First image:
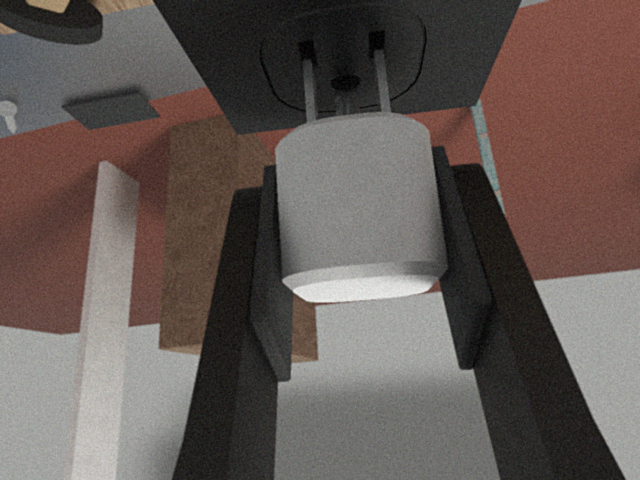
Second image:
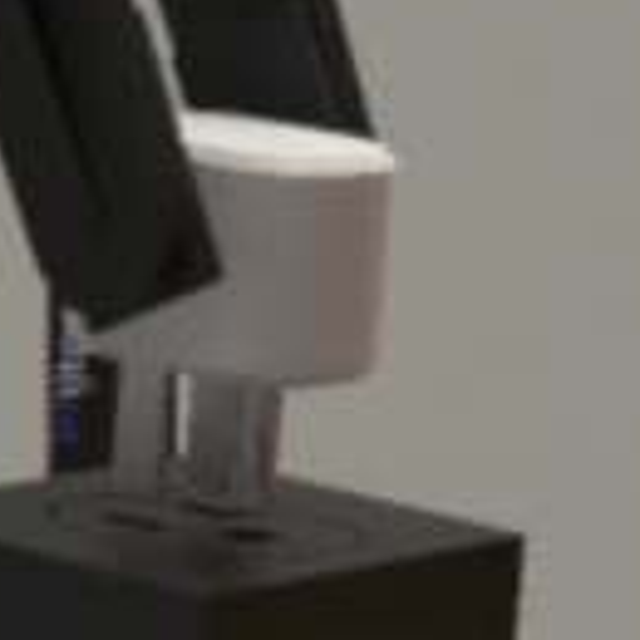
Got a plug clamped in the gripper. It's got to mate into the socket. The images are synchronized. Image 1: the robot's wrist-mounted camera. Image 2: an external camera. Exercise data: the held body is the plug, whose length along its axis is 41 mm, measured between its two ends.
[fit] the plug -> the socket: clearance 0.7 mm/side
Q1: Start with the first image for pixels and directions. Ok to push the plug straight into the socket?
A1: Yes. It's lined up and straight, so slide it straight in.
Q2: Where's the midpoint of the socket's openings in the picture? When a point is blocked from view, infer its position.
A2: (343, 67)
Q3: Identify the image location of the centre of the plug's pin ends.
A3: (344, 79)
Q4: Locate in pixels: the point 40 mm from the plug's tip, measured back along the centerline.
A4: (364, 285)
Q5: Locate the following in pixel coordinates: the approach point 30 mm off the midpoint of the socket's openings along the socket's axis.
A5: (358, 215)
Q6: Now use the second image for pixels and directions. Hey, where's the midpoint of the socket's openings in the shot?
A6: (207, 524)
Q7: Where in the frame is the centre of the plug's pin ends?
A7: (209, 501)
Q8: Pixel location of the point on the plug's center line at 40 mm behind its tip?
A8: (239, 142)
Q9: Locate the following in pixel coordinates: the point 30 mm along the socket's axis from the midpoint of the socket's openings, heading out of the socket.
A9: (229, 256)
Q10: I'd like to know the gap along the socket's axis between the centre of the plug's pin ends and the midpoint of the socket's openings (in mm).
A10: 2.7 mm
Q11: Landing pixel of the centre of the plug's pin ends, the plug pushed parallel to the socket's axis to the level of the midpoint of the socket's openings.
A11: (207, 524)
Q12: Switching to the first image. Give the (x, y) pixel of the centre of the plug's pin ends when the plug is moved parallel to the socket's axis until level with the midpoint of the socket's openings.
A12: (343, 67)
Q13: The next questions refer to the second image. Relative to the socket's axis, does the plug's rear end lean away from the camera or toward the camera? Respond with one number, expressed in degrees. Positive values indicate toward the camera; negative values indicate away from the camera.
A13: 0.0
